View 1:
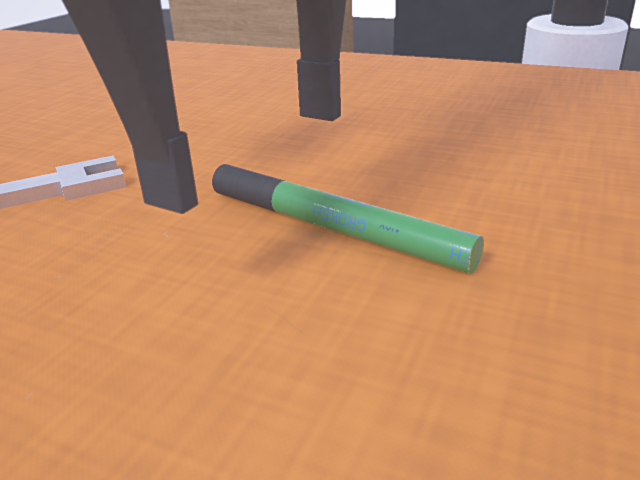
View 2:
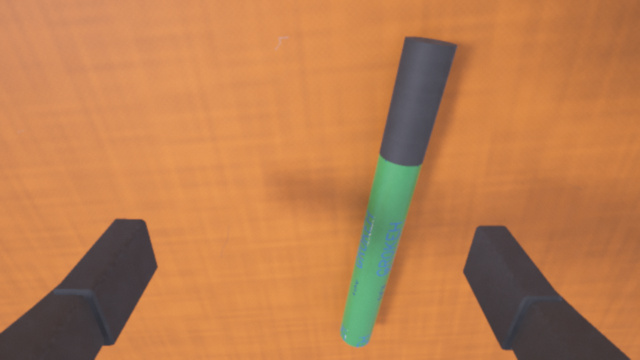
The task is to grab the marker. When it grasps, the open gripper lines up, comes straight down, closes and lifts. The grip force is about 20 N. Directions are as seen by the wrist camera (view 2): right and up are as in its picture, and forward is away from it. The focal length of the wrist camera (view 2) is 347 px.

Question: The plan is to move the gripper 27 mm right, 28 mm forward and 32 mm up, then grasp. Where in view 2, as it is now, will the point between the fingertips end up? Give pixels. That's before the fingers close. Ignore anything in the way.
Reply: (385, 147)

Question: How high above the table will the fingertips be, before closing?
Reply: 5 mm

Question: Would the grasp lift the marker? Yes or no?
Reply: Yes

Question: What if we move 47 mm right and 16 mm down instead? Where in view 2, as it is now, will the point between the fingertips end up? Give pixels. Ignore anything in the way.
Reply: (471, 303)

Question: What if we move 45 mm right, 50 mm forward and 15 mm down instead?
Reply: (419, 260)

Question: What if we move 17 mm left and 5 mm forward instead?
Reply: (258, 244)

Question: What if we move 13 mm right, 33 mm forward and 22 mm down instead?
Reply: (347, 288)
